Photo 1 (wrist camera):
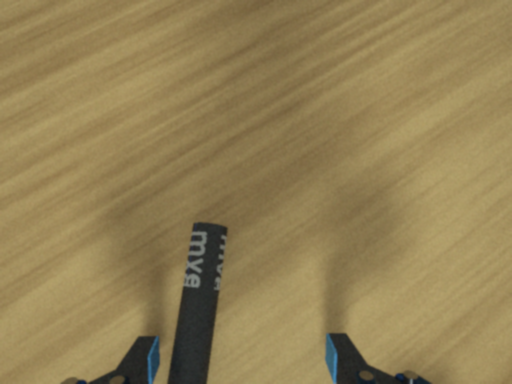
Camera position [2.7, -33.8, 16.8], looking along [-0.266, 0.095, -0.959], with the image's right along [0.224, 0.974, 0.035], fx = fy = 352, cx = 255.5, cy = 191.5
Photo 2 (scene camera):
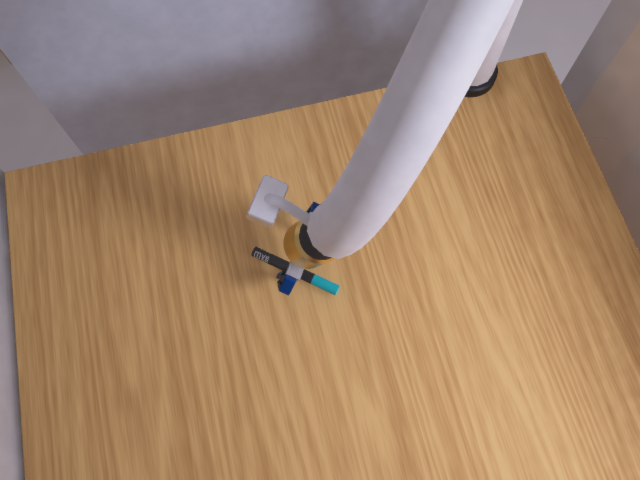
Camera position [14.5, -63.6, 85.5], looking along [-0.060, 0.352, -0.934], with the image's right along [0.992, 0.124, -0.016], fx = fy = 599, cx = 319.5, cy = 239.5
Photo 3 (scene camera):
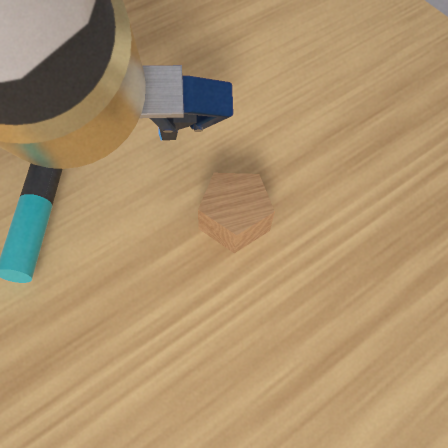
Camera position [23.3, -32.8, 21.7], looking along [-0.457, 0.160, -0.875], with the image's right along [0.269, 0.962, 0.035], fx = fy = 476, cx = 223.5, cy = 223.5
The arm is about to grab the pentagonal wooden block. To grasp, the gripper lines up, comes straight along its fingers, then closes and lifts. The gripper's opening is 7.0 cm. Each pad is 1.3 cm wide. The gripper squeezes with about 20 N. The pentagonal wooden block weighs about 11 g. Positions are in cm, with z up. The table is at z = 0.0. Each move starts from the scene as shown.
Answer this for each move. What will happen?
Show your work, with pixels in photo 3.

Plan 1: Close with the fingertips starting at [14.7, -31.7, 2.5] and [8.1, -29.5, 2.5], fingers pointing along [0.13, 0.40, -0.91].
Open fingertips: [180, 263] and [193, 137]
Their height above the table: 2.5 cm
Way in: clear.
Between the pads: nothing. They close 0.7 cm short of it.
Answer: The fingers miss it, and close on air.

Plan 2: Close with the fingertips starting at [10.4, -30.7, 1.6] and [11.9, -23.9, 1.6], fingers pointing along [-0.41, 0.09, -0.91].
Open fingertips: [180, 188] and [318, 184]
Their height above the table: 1.6 cm
Way in: clear.
The fingers overlap it by 0.7 cm from their tips.
Width at the pads: 3.1 cm
Once gripped, the pads press on it about 20° from head-on.
Weight: about 11 g
Center of mass: [235, 210]
The pads can hold that.
Answer: It's held firmly, and lifts cleanly.

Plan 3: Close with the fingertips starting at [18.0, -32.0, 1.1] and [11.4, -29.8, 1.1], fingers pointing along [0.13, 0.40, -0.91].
Open fingertips: [192, 346] and [204, 207]
Their height above the table: 1.1 cm
Way in: a finger hits the pentagonal wooden block at [203, 197].
Answer: A finger hits the pentagonal wooden block on the way in.

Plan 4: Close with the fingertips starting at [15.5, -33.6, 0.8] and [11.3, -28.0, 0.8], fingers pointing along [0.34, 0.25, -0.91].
Open fingertips: [145, 303] and [237, 201]
Their height above the table: 0.8 cm
Way in: a finger hits the pentagonal wooden block at [222, 173].
Answer: A finger hits the pentagonal wooden block on the way in.

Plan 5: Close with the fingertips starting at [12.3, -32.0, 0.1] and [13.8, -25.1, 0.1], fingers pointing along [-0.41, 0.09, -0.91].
Open fingertips: [166, 241] and [303, 236]
Their height above the table: 0.1 cm
Way in: a finger hits the table at [150, 254].
Answer: A finger hits the table on the way in.
